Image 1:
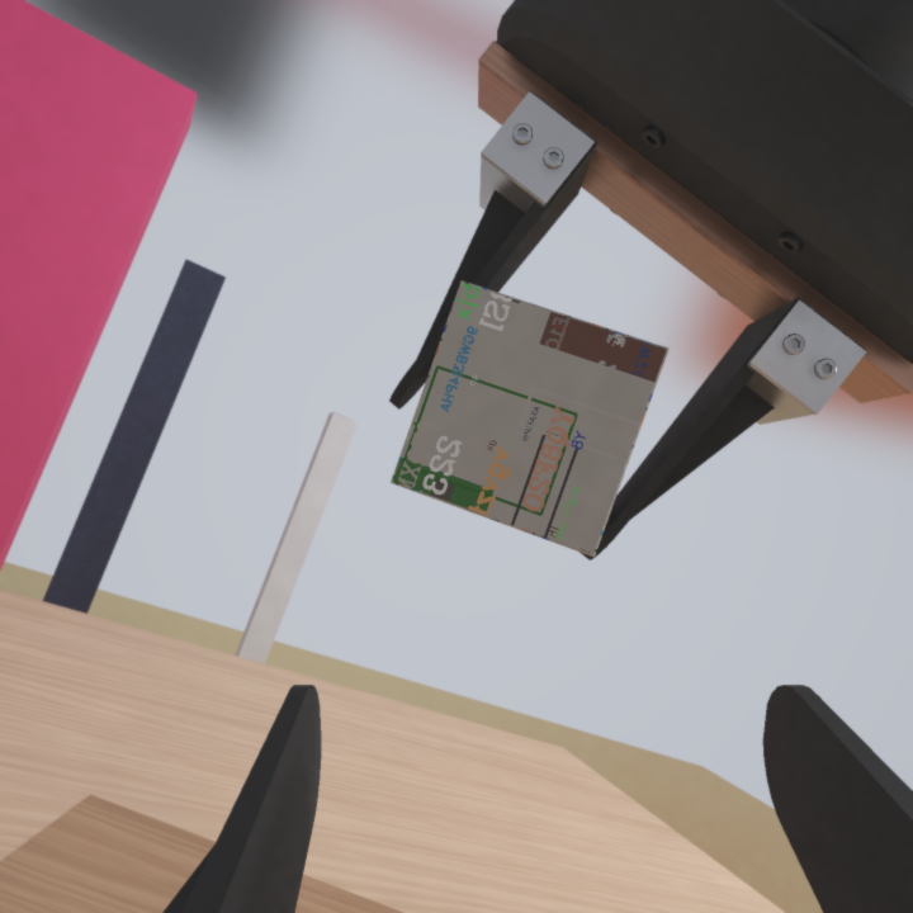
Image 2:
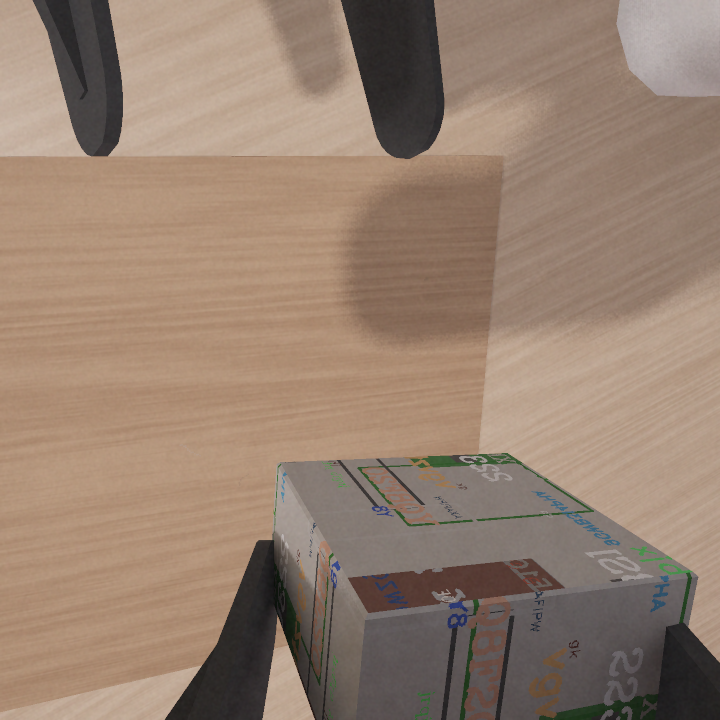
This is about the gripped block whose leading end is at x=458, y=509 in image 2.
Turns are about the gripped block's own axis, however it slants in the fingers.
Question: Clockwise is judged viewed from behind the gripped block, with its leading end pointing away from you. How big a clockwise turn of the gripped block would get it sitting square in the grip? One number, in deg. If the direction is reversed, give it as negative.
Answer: -19.0
